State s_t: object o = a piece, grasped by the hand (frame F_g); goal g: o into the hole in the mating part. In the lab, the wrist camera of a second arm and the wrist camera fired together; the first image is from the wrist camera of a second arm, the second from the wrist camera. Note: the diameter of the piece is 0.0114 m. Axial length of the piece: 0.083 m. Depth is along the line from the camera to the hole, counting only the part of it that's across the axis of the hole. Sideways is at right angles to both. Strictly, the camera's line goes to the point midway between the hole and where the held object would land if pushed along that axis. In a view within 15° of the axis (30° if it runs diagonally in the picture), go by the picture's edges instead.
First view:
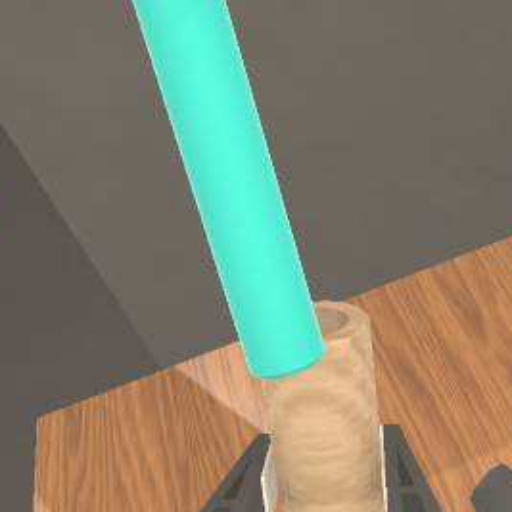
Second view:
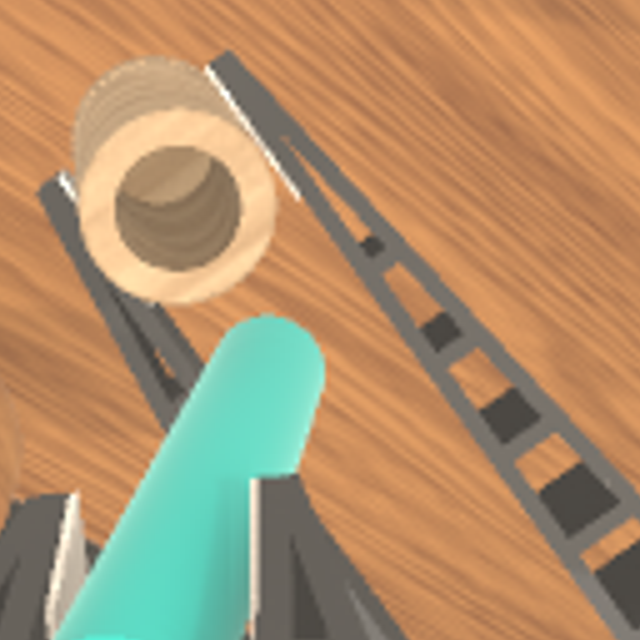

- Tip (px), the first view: (289, 365)
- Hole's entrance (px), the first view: (311, 322)
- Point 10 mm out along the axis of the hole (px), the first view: (304, 266)
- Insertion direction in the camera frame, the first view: [0.09, 0.91, 0.40]
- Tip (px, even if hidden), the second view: (269, 369)
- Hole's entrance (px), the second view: (178, 209)
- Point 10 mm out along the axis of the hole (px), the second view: (185, 230)
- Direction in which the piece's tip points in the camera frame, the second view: [0.14, -0.19, 0.97]
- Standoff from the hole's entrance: 1.3 mm
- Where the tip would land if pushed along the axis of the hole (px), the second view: (267, 365)
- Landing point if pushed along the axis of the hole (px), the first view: (290, 373)

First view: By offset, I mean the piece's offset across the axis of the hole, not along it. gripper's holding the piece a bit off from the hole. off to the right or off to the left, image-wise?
to the left

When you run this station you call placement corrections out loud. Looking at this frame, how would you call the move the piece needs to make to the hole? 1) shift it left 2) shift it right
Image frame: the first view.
2

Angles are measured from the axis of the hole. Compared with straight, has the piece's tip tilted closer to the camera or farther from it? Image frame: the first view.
Closer to the camera.

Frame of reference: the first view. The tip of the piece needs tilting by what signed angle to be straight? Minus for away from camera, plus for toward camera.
-10°

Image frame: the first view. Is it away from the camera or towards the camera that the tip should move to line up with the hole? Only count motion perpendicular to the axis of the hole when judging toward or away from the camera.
Away

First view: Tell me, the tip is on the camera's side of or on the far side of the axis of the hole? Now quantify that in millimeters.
Camera's side, 18.2 mm

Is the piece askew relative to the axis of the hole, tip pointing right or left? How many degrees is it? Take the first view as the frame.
Right, 9°

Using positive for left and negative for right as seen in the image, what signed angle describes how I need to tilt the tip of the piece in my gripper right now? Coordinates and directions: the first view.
9°

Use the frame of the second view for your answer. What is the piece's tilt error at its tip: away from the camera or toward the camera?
The tip is off by 6° away from the camera.

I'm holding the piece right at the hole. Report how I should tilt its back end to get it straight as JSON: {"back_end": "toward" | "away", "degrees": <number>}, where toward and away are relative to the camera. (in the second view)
{"back_end": "away", "degrees": 6}
